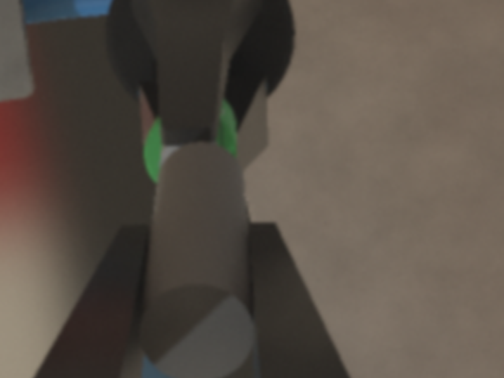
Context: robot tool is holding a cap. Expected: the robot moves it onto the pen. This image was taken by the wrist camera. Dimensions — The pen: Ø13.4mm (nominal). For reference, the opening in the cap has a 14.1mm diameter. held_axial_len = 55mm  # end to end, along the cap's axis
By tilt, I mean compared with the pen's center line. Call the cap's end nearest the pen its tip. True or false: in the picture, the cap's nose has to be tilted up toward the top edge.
False

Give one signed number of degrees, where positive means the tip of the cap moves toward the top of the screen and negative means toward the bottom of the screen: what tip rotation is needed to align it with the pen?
-14

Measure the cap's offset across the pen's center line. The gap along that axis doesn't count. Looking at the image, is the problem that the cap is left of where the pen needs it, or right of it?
It's right of it.

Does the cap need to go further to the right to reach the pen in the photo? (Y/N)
N
